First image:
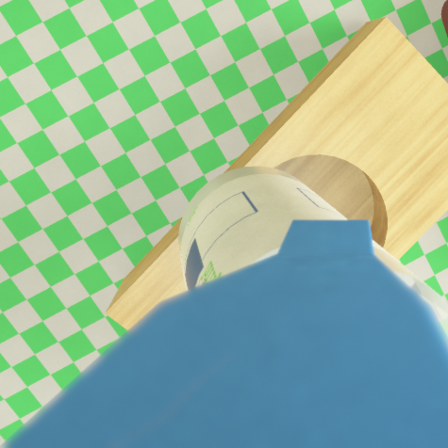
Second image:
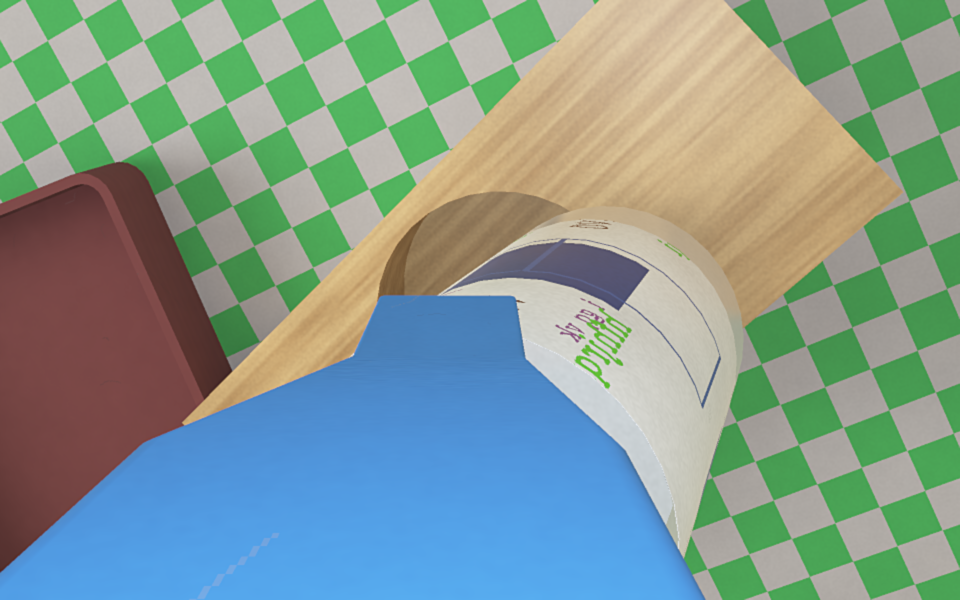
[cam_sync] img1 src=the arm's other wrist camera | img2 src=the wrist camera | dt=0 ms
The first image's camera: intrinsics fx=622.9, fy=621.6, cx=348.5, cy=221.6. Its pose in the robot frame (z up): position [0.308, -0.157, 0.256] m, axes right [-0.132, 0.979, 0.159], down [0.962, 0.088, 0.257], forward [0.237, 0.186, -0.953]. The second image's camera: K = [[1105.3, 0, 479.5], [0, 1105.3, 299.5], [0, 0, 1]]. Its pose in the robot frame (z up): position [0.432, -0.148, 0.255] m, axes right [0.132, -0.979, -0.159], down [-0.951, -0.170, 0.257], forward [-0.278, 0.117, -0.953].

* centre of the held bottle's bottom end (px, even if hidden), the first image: (253, 237)
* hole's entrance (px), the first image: (315, 227)
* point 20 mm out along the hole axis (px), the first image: (322, 243)
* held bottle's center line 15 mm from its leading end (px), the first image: (261, 250)
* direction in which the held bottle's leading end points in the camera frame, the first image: [-0.31, -0.25, 0.92]
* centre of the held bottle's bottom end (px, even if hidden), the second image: (611, 333)
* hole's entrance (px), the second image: (503, 320)
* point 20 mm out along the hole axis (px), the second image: (488, 349)
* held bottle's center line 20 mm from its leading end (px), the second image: (589, 362)
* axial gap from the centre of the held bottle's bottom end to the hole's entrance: 8 mm
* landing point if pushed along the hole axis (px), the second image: (613, 322)
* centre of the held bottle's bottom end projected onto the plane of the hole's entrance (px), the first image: (253, 231)
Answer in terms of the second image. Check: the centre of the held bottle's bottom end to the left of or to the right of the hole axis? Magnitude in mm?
22 mm right
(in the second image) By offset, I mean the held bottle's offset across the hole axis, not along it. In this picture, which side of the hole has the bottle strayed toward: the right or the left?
It has strayed toward the right.
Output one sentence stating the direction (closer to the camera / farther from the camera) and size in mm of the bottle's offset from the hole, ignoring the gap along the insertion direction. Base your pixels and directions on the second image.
The bottle is 7 mm closer to the camera.
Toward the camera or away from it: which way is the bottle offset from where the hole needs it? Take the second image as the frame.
Toward
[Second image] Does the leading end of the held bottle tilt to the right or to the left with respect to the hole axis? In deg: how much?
8° right
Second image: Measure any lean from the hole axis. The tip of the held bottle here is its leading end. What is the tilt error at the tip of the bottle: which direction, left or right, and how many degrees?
Right, 8°
